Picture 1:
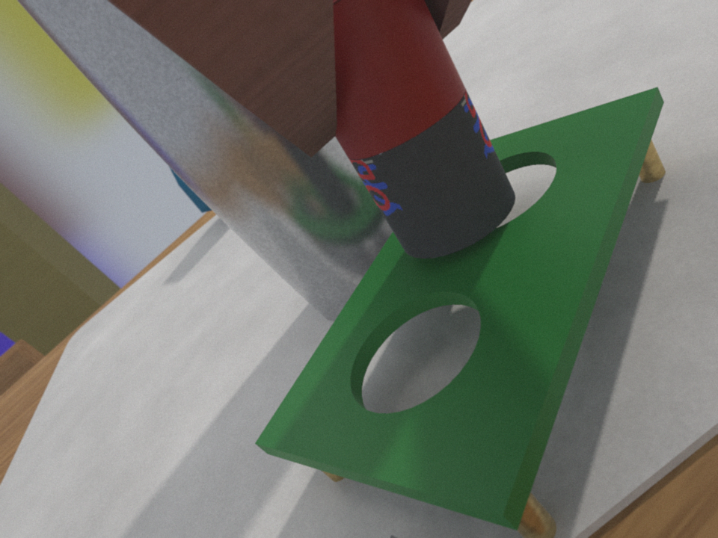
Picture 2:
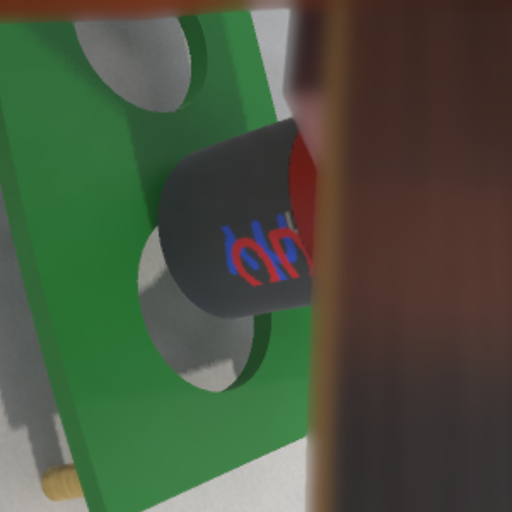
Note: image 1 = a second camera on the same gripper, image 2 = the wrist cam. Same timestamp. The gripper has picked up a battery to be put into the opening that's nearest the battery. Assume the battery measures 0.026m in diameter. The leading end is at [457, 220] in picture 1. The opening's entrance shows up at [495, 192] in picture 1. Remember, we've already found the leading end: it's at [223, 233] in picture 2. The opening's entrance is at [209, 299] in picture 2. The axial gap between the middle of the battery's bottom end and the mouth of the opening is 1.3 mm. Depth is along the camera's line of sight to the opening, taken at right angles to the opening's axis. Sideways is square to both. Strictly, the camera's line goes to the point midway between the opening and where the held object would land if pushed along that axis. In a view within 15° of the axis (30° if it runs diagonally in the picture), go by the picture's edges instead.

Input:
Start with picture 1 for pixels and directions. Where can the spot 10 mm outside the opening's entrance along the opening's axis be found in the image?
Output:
[473, 156]

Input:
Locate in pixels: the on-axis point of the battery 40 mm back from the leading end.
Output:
[364, 48]

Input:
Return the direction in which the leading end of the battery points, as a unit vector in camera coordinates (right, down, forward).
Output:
[0.50, 0.76, 0.42]

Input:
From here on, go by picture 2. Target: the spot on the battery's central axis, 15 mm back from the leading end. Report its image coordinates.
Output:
[299, 213]

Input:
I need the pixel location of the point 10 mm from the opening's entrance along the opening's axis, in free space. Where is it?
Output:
[260, 283]

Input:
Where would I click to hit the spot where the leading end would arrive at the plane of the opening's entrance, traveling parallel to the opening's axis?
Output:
[216, 235]

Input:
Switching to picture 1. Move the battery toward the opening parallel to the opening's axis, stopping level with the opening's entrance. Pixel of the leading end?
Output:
[460, 225]

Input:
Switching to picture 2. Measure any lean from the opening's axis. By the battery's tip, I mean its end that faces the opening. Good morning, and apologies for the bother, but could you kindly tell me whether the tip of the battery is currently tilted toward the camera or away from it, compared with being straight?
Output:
Away

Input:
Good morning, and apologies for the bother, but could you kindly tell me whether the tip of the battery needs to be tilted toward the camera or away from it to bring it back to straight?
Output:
Toward

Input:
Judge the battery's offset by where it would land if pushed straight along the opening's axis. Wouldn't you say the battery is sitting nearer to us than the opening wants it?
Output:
No

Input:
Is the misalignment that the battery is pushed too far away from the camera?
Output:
Yes

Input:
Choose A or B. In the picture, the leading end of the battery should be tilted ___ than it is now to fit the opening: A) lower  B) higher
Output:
A

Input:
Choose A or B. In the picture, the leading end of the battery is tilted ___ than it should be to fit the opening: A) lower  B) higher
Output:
B

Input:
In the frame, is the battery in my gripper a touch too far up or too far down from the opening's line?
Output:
up

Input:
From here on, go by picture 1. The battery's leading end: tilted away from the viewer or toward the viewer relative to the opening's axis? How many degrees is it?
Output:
toward, 1.9°
